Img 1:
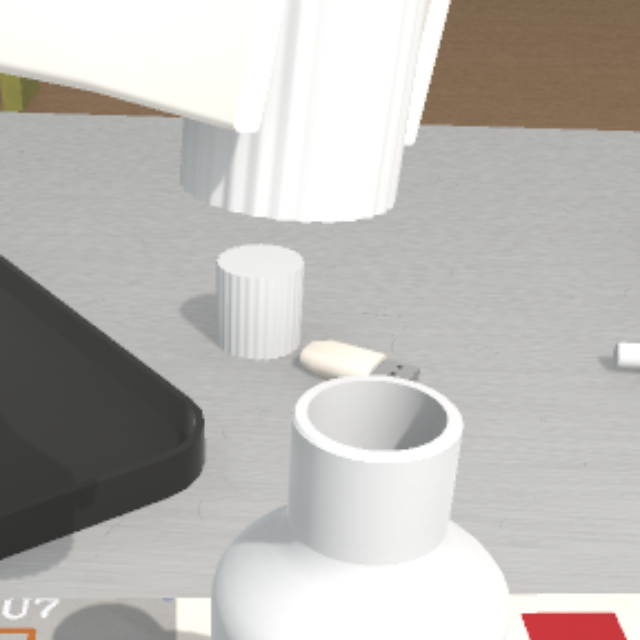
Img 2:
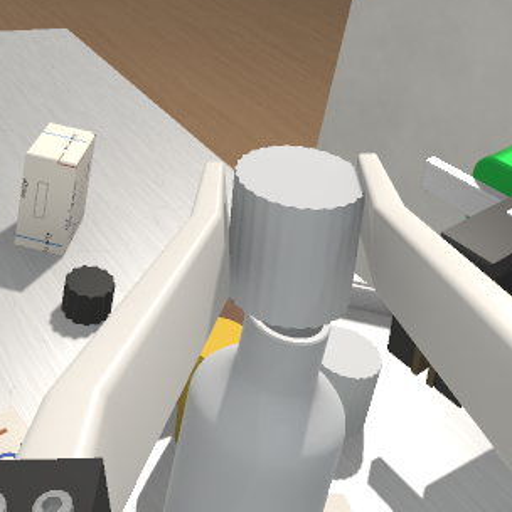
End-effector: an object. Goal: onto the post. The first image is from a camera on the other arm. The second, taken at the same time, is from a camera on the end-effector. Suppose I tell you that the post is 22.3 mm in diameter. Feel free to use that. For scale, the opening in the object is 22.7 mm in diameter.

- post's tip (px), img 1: (377, 413)
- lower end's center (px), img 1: (287, 189)
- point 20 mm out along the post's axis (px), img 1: (391, 270)
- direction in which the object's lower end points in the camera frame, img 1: [-0.08, 0.85, 0.52]
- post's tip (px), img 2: (289, 313)
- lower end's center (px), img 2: (286, 287)
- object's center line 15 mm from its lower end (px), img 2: (293, 229)
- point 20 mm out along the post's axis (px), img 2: (305, 249)
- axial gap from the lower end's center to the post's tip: 23.1 mm
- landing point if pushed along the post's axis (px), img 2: (267, 368)
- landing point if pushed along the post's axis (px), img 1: (280, 345)
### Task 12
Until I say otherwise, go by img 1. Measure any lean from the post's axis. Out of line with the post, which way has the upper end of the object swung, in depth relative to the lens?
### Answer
Away from the lens
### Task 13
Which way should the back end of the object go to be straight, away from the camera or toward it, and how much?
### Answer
Toward the camera, 5 degrees.
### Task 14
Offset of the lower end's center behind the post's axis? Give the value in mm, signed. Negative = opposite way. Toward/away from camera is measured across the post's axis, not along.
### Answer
18.0
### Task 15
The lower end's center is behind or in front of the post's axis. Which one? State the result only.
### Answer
behind
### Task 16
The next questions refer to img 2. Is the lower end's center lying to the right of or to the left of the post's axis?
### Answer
left
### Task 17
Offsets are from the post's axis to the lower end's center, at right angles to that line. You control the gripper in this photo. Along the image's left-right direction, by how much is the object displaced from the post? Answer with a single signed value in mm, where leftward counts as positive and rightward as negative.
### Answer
+2.1 mm
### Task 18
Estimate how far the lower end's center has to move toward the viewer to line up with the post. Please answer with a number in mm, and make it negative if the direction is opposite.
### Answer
-22.5
